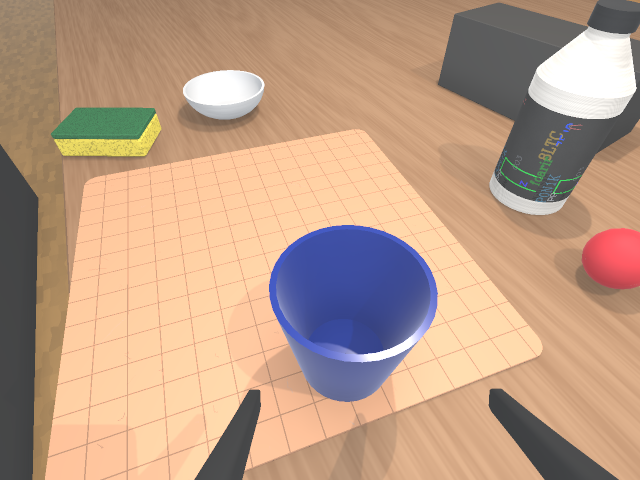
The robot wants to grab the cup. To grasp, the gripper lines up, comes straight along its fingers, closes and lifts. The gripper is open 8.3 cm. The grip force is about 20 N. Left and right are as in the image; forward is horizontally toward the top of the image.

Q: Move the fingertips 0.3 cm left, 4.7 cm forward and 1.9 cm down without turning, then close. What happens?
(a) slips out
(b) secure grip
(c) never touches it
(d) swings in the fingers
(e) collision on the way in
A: b
